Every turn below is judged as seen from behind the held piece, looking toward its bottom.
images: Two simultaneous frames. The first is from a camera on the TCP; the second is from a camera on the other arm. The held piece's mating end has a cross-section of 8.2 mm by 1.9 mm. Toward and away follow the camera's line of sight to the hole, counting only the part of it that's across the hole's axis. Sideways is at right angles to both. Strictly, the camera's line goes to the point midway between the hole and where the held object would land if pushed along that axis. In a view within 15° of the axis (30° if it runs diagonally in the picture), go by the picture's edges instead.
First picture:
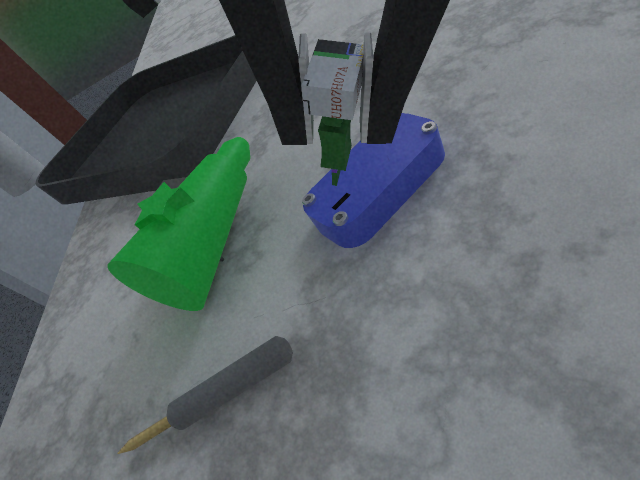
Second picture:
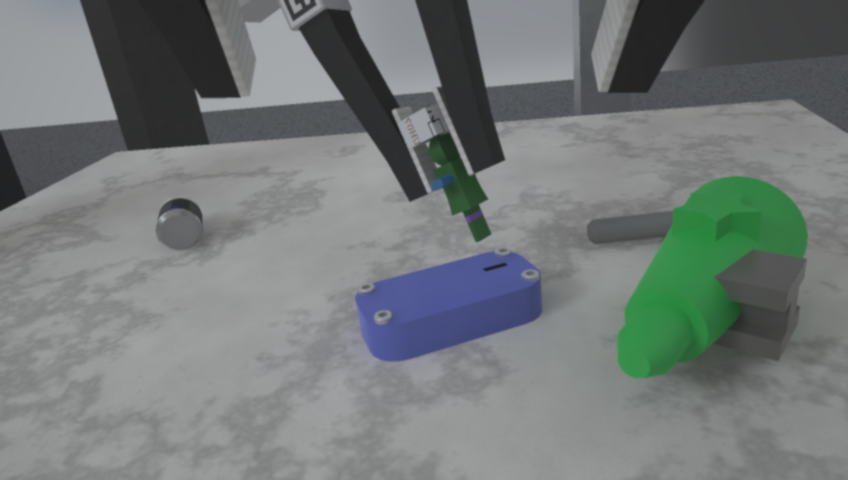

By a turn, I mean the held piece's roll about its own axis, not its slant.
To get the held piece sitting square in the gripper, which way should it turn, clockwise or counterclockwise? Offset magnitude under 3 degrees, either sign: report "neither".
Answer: Counterclockwise
